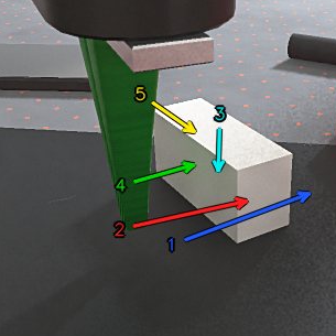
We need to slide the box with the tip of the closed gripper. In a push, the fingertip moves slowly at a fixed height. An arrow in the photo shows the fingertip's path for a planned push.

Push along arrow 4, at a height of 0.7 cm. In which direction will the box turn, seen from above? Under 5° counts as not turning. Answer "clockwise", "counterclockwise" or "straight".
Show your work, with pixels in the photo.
The push goes from (135, 181) to (193, 165).
In the photo, it goes mostly right.
The center of mass is at (217, 164). Projected to the push's height, it's at (217, 181).
The push's line passes above the center of mass.
Pushing right, above the center of mass, turns it clockwise.
Answer: clockwise
